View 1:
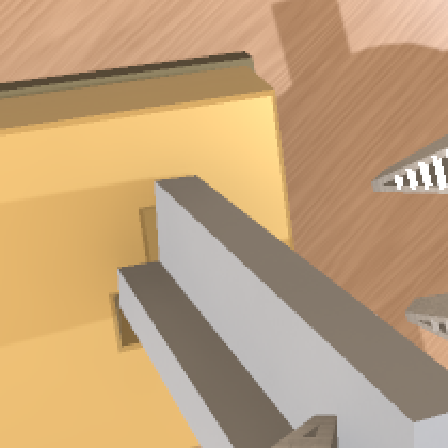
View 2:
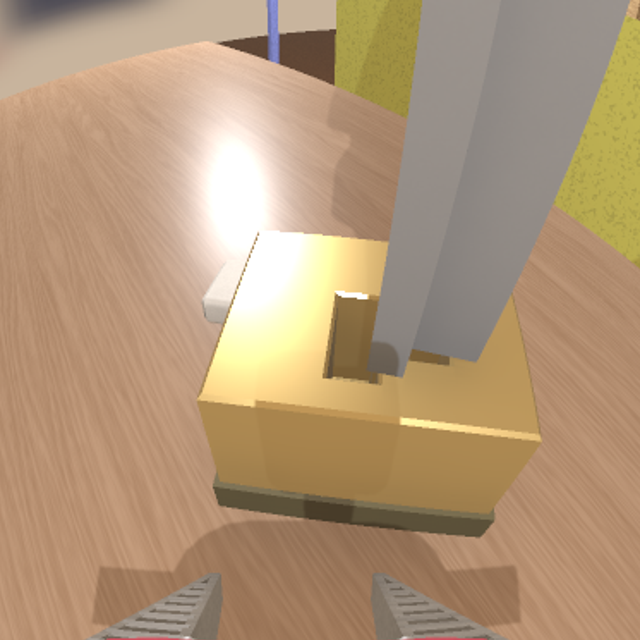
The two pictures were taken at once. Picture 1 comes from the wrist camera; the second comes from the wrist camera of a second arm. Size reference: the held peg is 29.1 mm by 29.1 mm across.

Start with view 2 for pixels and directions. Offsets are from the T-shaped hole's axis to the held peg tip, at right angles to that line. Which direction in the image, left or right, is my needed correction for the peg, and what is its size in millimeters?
Left, 9.3 mm
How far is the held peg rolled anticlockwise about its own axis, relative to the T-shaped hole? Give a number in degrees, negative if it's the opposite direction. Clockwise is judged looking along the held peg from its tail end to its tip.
-5
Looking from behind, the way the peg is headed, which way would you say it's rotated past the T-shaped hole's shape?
Clockwise.
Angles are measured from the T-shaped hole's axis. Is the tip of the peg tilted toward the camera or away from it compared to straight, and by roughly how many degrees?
Away from the camera, 9°
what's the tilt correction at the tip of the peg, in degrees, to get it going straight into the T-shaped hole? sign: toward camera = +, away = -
+9°
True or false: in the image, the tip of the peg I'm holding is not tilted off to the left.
False
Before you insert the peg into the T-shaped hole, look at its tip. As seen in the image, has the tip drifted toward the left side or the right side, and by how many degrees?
The left side, 2 degrees
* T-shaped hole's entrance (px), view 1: (182, 270)
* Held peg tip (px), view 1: (178, 237)
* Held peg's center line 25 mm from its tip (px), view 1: (208, 268)
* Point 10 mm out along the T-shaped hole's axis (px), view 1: (185, 285)
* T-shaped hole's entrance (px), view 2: (391, 337)
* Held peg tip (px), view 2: (426, 336)
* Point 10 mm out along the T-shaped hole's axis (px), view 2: (397, 311)
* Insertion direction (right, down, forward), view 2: [0.01, 0.59, 0.81]
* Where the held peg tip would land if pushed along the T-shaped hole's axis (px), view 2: (424, 343)
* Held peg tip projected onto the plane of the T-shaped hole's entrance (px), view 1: (178, 234)
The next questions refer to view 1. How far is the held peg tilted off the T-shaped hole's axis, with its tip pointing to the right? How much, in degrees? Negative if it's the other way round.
-9
